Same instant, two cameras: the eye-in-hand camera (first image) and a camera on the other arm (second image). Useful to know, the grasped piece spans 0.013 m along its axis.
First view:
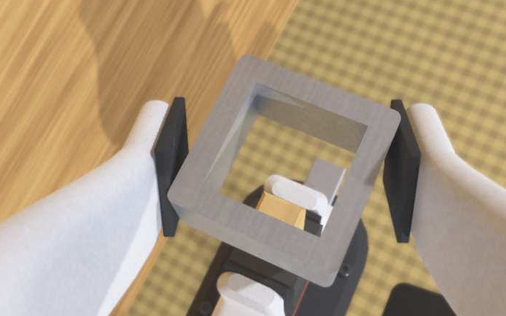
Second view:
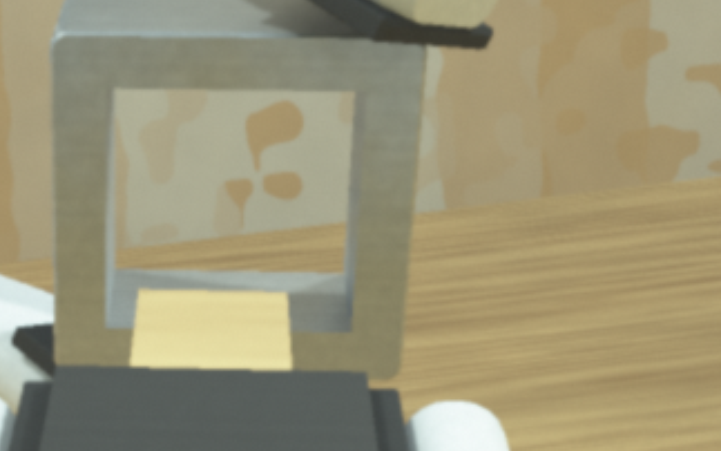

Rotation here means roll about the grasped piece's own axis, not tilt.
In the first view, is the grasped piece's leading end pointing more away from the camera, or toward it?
Away

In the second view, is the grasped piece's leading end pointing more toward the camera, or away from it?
Toward

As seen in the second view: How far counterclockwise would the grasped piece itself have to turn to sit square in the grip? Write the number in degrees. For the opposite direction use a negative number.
-23.0
